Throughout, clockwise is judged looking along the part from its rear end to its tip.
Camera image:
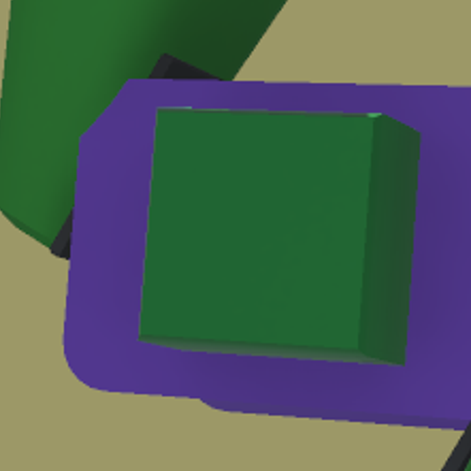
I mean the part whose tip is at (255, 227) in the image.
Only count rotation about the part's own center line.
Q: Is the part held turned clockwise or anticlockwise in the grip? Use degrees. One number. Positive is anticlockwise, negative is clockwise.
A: -27
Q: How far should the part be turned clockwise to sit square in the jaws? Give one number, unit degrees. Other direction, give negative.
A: -27
